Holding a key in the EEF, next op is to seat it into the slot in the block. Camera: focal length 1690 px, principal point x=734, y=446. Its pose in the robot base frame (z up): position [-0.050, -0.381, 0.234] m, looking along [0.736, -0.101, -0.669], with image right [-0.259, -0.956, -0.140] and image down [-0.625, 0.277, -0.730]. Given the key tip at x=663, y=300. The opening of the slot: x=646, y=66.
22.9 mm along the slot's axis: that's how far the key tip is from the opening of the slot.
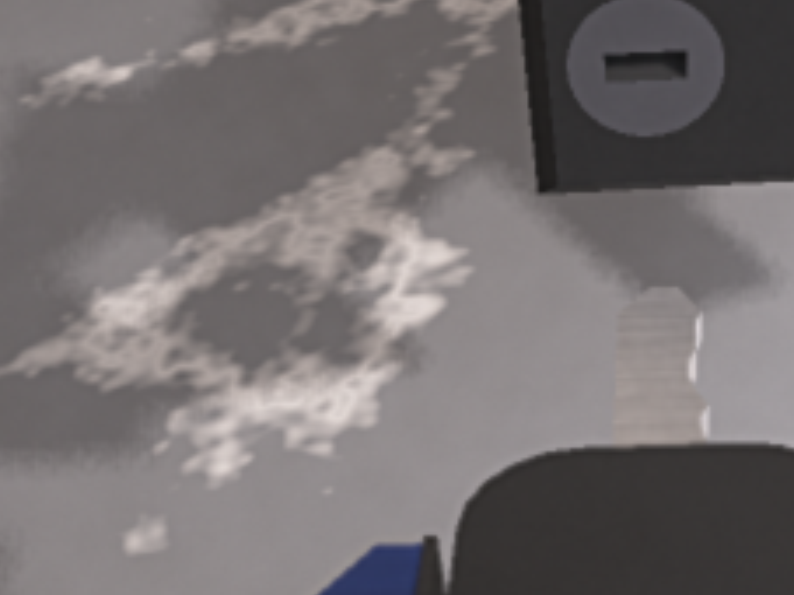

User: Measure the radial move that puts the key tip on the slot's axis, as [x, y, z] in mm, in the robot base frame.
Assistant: [0.0, -0.8, 5.9]

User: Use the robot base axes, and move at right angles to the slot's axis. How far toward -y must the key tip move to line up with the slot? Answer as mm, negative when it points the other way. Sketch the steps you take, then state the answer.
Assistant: Move to the right ≈ 0.2 mm, along [-0.18, -0.98, -0.10]
Move further from the camera ≈ -6.0 mm, along [-0.01, 0.10, -0.99]
y: 0.2 × -0.98 + -6.0 × 0.1 = -0.8 mm
So: 0.8

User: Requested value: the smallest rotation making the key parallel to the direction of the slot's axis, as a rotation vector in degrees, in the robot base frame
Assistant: [0, -2, 2]

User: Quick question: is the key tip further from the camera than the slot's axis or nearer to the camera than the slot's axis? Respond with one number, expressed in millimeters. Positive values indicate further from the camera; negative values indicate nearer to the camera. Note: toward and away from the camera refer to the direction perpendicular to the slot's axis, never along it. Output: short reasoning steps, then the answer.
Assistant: Tip at x=663, y=300, slot at x=646, y=66
Gap along the axis ≈ 22.9 mm
Pushed straight in, it lands at x=649, y=134
Its miss has a component of 67.8 px further from the camera
Scale that way ≈ 11.35 px/mm
Offset = 67.8 / 11.35 = 6.0 mm
So: 6.0

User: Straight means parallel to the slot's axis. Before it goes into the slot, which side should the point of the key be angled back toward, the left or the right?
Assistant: It should be angled back toward the left.

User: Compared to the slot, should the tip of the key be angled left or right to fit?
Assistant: Left.

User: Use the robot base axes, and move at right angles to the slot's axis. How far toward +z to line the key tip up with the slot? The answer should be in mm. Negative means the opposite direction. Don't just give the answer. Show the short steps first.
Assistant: Move to the right ≈ 0.2 mm, along [-0.18, -0.98, -0.10]
Move further from the camera ≈ -6.0 mm, along [-0.01, 0.10, -0.99]
z: 0.2 × -0.1 + -6.0 × -0.99 = 5.9 mm
So: 5.9

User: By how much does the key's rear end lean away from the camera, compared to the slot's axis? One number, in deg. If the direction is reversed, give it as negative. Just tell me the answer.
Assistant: -2
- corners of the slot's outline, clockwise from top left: x=603, y=54, x=686, y=50, x=687, y=78, x=605, y=82
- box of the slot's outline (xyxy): [603, 50, 687, 82]
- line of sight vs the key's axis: 34 degrees
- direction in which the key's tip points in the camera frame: [-0.04, -0.62, 0.78]
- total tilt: 3 degrees
